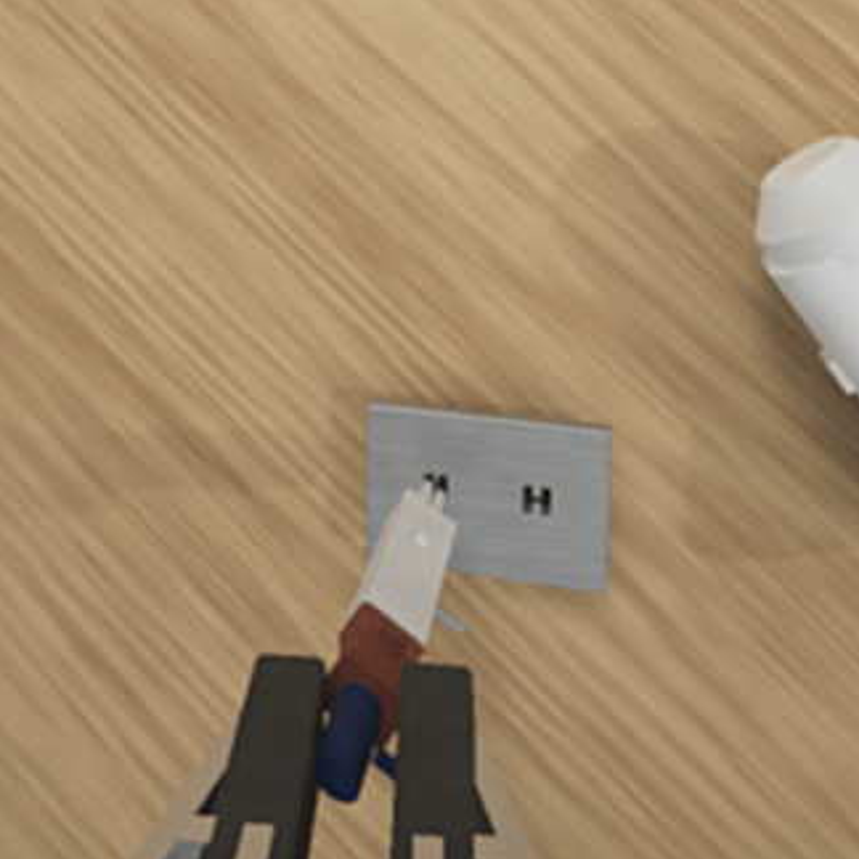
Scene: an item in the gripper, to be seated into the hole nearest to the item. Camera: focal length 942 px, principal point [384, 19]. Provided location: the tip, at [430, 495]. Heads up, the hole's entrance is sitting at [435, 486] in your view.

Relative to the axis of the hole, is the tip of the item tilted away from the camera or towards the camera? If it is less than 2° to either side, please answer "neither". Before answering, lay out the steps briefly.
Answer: If it were straight, the item would be seen about 29° from end-on
It's seen about 29° from end-on
Its back end leans 29 - 29 = 0°
Final answer: neither
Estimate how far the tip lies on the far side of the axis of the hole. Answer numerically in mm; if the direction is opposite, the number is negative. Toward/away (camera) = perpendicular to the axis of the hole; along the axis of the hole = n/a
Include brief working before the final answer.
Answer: Tip at [430, 495], hole at [435, 486]
Gap along the axis ≈ 7.9 mm
Pushed straight in, it lands at [437, 475]
Its miss has a component of 10.8 px towards the camera
Scale that way ≈ 4.79 px/mm
Offset = 10.8 / 4.79 = 2.3 mm
Final answer: -2.3
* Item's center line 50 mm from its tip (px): [371, 672]
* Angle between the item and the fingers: 9°
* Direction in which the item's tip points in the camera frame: [0.22, -0.01, 0.98]
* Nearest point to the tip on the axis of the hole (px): [429, 506]
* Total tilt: 0°
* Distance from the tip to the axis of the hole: 2.3 mm
